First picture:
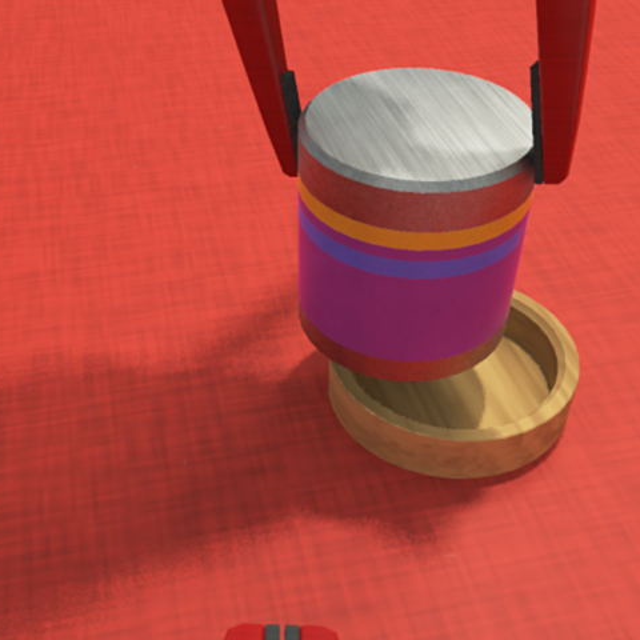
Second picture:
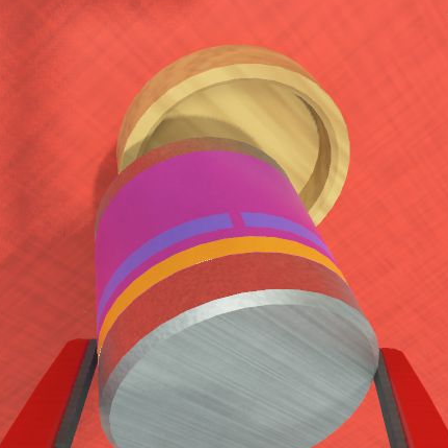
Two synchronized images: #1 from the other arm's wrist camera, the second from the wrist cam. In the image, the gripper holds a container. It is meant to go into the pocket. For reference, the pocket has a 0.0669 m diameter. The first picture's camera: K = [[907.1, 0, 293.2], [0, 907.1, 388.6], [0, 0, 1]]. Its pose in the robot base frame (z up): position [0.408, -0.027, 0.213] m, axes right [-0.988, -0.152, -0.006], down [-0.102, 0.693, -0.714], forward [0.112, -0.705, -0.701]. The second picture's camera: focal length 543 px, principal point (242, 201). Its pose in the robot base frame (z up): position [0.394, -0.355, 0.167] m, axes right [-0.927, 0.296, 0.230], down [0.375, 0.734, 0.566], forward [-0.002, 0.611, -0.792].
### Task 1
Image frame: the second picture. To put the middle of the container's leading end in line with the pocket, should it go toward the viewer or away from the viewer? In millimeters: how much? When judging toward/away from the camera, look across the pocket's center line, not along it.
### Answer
Toward, 2 mm
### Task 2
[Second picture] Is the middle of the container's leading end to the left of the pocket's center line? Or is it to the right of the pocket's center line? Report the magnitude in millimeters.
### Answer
Left, 18 mm
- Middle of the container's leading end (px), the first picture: (400, 315)
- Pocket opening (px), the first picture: (453, 349)
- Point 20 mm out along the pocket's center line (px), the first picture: (460, 300)
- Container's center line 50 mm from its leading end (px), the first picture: (414, 174)
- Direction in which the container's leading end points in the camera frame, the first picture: [0.01, 0.71, 0.70]
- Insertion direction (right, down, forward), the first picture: [0.01, 0.71, 0.70]
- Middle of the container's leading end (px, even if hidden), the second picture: (198, 223)
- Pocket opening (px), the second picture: (239, 178)
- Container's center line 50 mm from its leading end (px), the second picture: (232, 345)
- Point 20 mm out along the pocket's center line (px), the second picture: (254, 212)
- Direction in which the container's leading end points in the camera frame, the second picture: [-0.23, -0.57, 0.79]
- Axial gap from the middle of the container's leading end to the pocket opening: 13 mm
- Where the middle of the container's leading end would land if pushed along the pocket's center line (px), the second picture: (192, 200)
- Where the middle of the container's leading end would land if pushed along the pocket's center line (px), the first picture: (397, 346)
